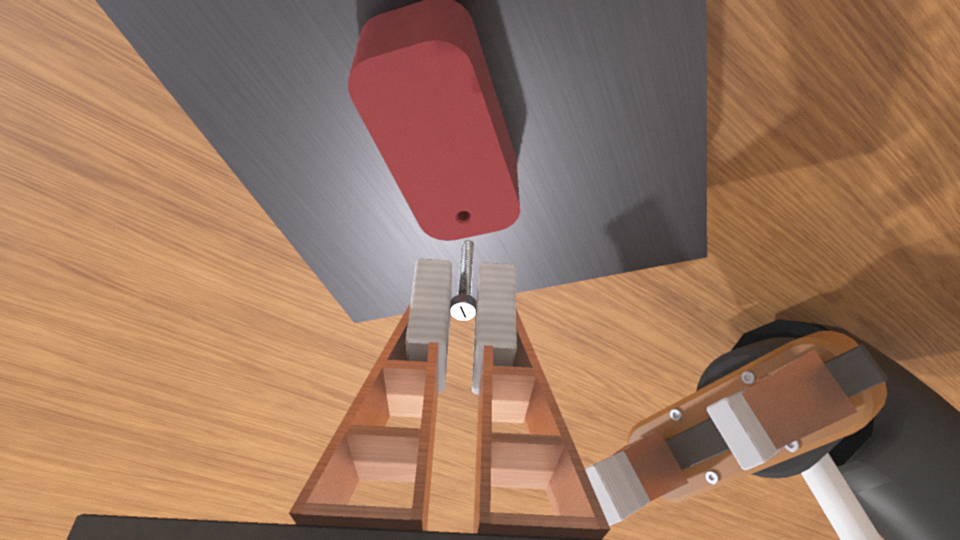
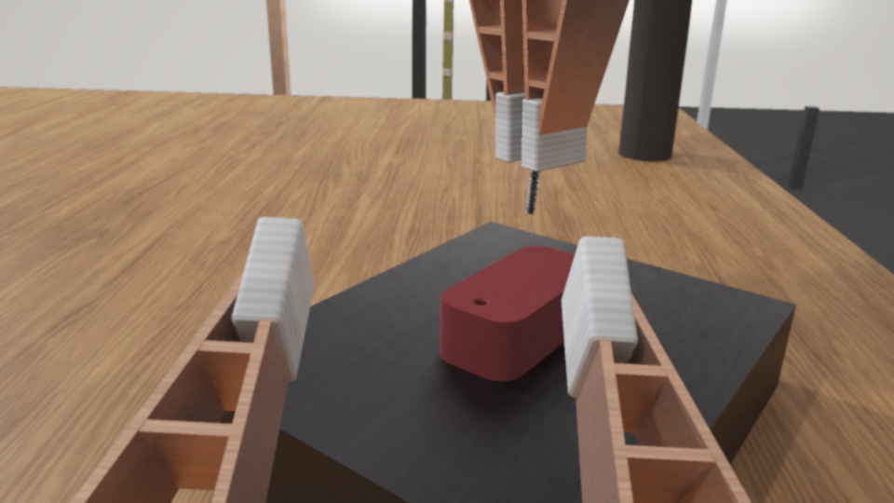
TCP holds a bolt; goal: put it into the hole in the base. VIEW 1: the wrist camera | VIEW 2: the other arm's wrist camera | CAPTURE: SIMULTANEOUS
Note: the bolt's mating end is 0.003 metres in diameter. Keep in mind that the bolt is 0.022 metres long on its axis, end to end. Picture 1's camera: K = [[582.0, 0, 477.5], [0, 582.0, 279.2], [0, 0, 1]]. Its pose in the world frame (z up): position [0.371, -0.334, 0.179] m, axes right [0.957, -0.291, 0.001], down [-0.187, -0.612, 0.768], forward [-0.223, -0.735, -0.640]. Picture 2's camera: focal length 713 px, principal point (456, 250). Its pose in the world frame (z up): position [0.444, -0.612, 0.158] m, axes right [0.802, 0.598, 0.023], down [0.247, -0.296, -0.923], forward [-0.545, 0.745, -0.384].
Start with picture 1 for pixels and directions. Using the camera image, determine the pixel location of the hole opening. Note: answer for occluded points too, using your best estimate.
(464, 217)
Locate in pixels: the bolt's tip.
(468, 244)
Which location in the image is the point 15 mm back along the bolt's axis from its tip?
(464, 288)
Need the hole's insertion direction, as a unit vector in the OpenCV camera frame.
[0.00, -0.77, 0.64]
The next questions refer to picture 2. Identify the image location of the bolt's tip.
(529, 213)
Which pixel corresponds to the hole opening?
(481, 301)
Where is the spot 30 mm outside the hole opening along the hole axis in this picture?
(484, 211)
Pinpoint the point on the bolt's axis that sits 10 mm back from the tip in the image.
(534, 181)
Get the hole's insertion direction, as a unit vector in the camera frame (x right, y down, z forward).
[-0.02, 0.92, 0.38]
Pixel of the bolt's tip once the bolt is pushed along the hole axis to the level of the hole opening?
(524, 290)
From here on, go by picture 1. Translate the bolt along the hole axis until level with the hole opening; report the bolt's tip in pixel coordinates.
(469, 171)
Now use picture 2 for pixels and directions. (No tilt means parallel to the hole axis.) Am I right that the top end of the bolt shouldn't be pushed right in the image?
Yes
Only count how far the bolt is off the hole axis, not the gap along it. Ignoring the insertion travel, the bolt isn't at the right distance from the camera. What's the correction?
Bring it closer to the camera.
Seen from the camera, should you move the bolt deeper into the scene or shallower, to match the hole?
Shallower
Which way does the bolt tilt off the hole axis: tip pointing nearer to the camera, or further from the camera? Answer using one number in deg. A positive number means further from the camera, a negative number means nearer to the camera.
-6.2
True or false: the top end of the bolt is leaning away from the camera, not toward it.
True
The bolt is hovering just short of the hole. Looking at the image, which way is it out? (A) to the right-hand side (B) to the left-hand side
A
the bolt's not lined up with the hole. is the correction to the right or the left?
to the left
